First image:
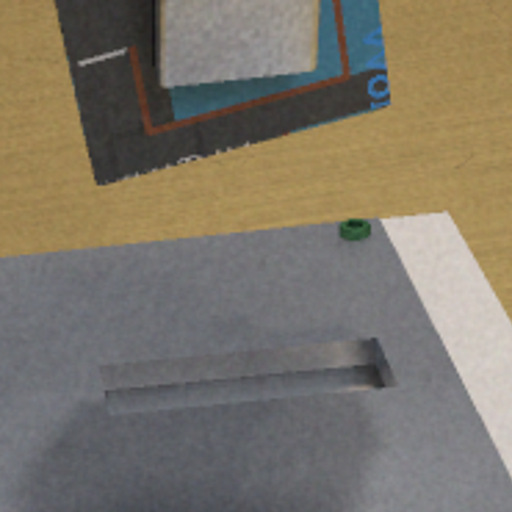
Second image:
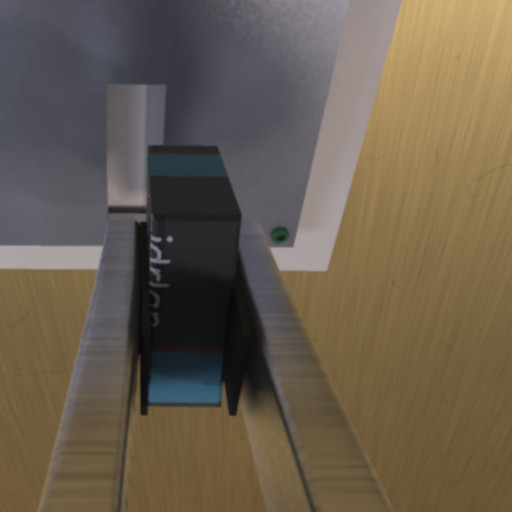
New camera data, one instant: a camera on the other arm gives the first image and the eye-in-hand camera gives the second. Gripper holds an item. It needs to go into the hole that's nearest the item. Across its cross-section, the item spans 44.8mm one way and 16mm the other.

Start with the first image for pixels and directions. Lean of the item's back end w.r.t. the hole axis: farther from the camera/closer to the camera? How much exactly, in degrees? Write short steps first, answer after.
Leading end at [234, 129]
10 mm back along its center line: [223, 68]
If it were straight, that would be at [235, 65]
The difference has a component of 0.9 px closer to the camera
At about 2.47 px/mm, that's 0.9 / 2.47 = 0.4 mm
Its back end leans asin(0.4 / 10) = 2° that way, so its leading end points farther from the camera
Answer: 2° closer
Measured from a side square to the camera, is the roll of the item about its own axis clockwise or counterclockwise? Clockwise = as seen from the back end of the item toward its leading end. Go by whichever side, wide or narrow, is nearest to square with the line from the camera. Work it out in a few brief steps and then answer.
Across its leading end, its midline runs from [97, 167] to [374, 90]
Square to the camera, that would run from [96, 162] to [376, 95]
So it's rolled about 5° counterclockwise
Answer: counterclockwise
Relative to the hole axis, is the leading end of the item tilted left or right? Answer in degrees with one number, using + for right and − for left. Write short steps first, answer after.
Leading end at [234, 129]
10 mm back along its center line: [223, 68]
If it were straight, that would be at [235, 65]
The difference has a component of 11.5 px left
At about 6.73 px/mm, that's 11.5 / 6.73 = 1.7 mm
Its back end leans asin(1.7 / 10) = 10° that way, so its leading end points right
Answer: 10
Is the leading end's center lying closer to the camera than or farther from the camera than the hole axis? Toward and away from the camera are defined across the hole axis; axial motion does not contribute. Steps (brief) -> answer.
The first image: leading end at [234, 129], hole at [245, 375]
The second image: leading end at [177, 231], hole at [134, 158]
Let g be the gap along the axis, d the offset away from the first image's camera, and s the offset to the right in the first image
s ≈ -2.3 mm
In the first image it looks 37.6 mm out along the axis: 0.88 g + 0.48 d = 37.6
In the second image it looks 10.6 mm across the axis (right is positive): 0.98 d - 0.18 s = 10.6
Solving: g = 37.1 mm, d = 10.4 mm
Answer: farther
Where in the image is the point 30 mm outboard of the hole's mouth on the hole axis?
[248, 201]
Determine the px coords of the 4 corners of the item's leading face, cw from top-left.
[92, 149], [364, 73], [384, 108], [102, 185]
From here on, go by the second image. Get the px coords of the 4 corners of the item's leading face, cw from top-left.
[151, 147], [212, 148], [200, 304], [147, 304]
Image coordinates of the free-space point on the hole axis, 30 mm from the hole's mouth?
[135, 216]
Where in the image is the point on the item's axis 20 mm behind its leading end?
[183, 271]
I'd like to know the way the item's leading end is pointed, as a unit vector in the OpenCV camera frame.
[0.00, -0.51, 0.86]
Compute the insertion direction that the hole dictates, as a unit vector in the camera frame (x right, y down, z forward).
[0.00, -0.65, 0.76]
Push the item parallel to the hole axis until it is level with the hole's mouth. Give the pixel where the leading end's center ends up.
[170, 157]
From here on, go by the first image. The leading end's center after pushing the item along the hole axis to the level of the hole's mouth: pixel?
[231, 345]
